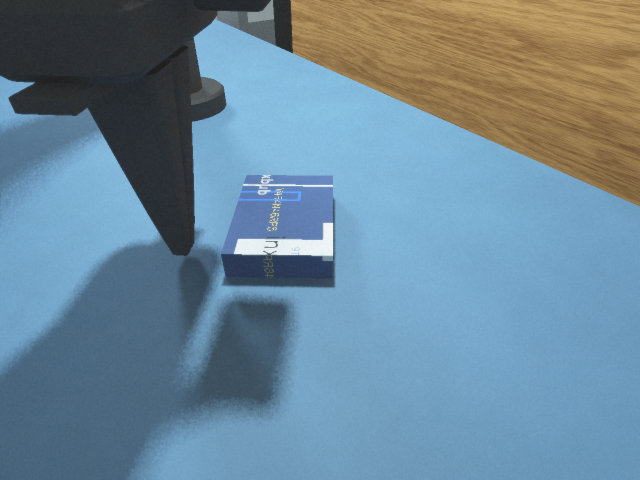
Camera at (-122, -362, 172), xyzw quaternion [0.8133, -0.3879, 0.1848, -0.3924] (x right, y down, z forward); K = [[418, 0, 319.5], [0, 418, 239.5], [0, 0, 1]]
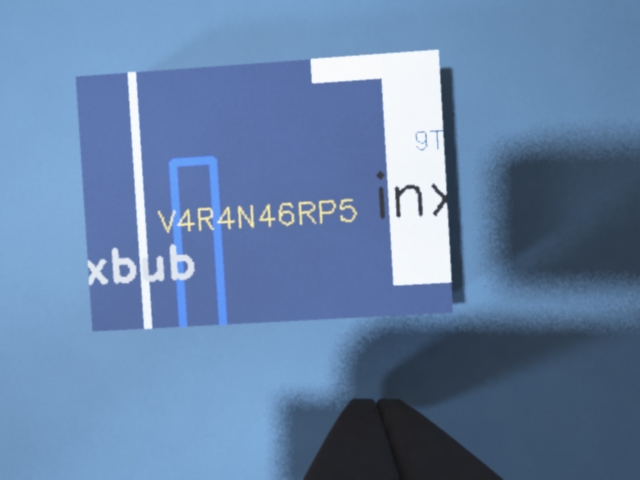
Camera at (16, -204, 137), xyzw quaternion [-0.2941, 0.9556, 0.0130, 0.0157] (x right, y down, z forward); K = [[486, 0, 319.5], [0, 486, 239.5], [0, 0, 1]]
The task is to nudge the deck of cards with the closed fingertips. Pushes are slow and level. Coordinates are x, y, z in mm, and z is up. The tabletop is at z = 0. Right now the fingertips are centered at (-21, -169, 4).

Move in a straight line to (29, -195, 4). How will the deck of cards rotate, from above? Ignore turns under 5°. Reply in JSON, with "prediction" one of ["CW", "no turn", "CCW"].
{"prediction": "no turn"}

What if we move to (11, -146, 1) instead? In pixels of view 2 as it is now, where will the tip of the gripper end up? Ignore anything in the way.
(237, 412)

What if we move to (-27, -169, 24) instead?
(403, 461)

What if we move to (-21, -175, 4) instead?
(387, 396)
